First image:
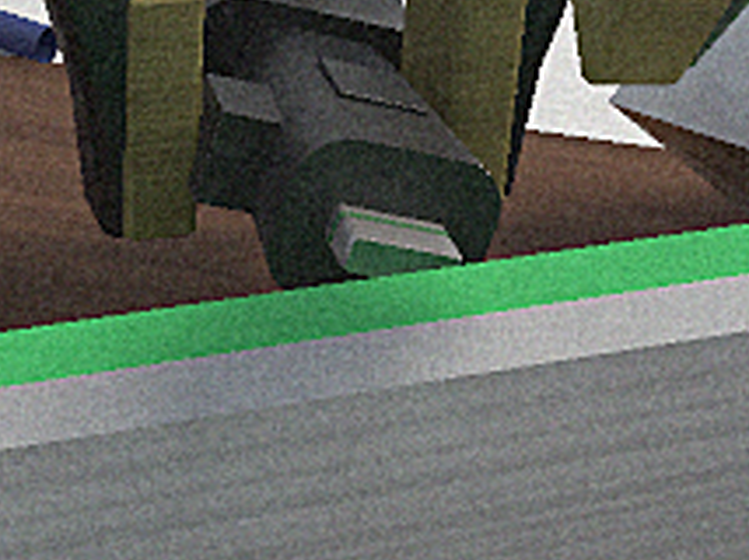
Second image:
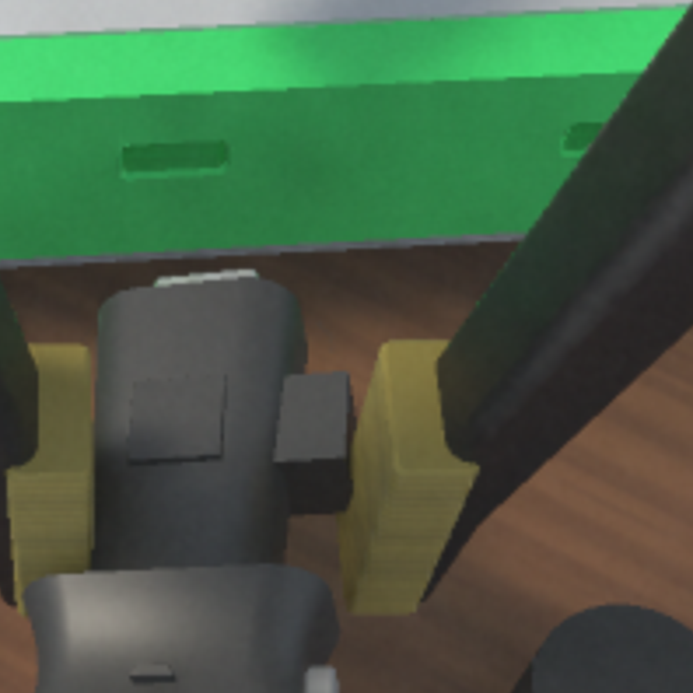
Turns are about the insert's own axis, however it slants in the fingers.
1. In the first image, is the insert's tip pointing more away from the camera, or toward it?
Toward
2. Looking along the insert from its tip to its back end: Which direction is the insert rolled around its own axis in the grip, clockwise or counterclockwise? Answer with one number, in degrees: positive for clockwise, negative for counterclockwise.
16
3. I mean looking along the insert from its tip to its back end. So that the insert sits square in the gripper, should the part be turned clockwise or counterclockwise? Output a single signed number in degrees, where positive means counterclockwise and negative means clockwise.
16
